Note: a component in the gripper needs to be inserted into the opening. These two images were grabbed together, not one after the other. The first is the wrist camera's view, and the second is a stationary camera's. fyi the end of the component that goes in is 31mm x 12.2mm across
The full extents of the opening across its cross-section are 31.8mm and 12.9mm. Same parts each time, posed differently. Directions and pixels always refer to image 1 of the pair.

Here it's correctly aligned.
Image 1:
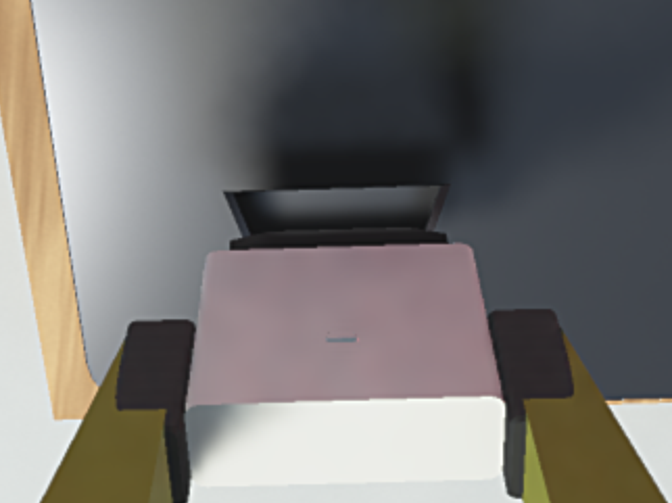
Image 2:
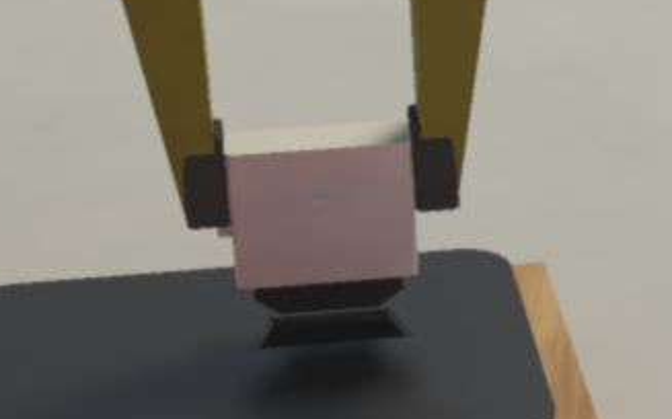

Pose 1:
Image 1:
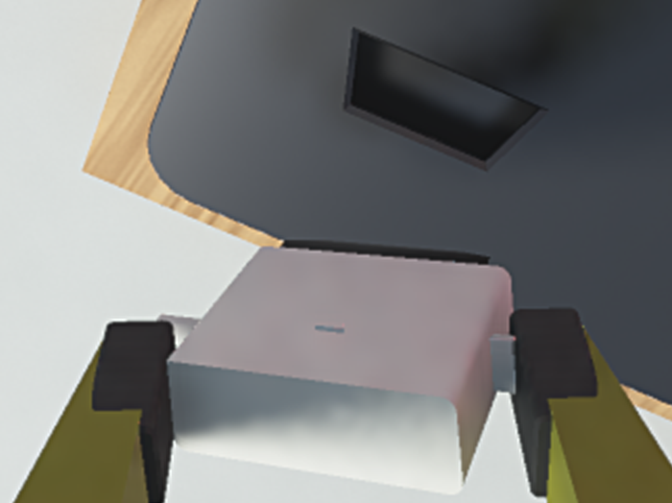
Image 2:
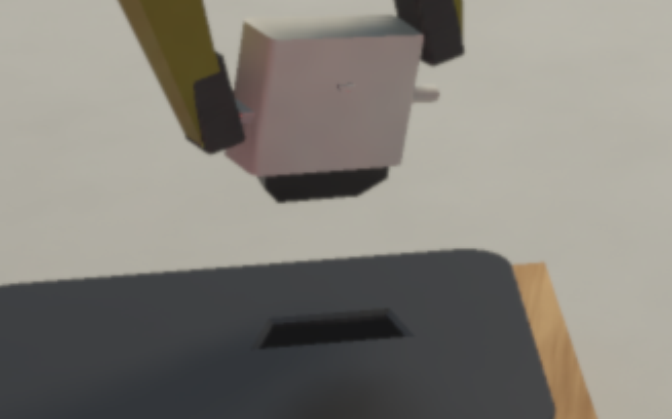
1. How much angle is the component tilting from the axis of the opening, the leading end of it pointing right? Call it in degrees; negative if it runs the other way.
12
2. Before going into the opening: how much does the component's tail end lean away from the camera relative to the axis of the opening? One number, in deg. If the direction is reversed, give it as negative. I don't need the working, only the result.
-3
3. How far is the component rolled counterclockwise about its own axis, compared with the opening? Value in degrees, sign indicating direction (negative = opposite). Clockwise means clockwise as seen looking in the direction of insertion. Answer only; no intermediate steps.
29
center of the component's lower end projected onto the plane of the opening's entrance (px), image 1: [411, 179]

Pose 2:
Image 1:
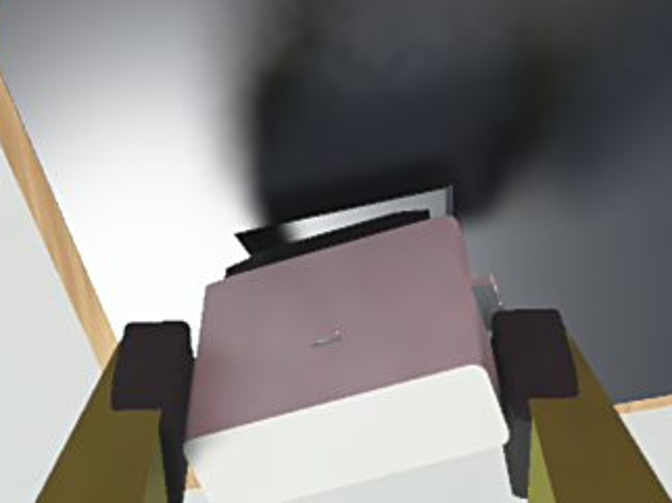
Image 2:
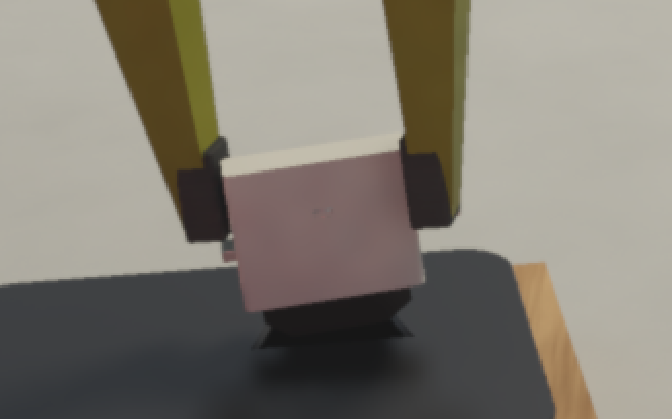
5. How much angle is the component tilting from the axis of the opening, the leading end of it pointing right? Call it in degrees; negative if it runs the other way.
-6
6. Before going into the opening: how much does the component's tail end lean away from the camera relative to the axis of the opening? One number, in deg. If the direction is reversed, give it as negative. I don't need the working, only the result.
3
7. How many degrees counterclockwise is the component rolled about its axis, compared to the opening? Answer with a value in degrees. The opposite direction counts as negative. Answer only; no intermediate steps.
2
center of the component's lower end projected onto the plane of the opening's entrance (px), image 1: [339, 244]

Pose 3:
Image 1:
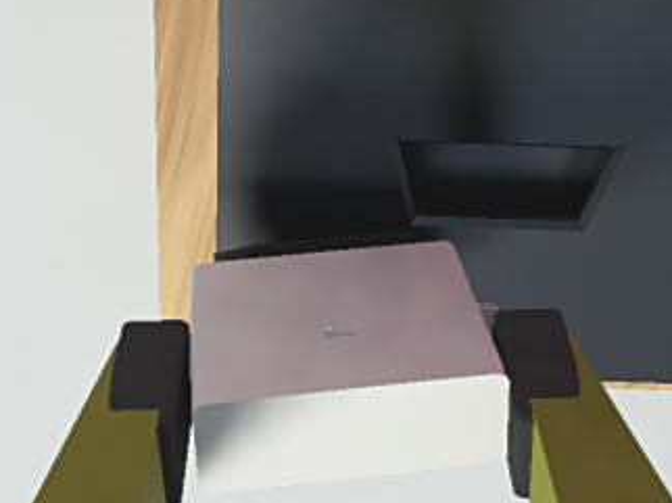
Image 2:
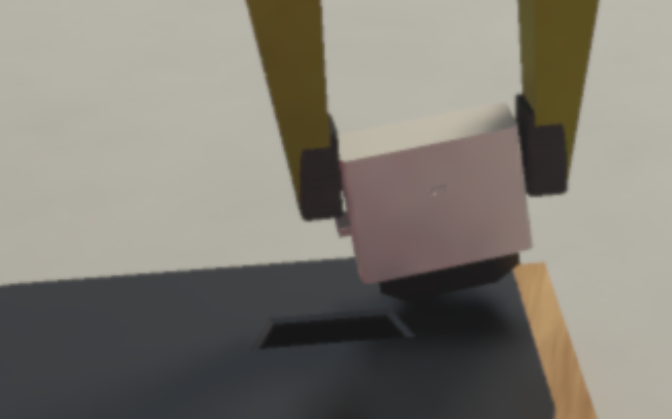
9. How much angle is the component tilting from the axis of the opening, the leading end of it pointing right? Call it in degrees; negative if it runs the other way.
-7
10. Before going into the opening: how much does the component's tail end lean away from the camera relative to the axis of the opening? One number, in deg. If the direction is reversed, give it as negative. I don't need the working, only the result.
-4
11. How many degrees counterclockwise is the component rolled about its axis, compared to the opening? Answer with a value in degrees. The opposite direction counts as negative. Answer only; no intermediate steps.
5
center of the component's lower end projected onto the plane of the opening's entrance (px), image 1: [318, 253]
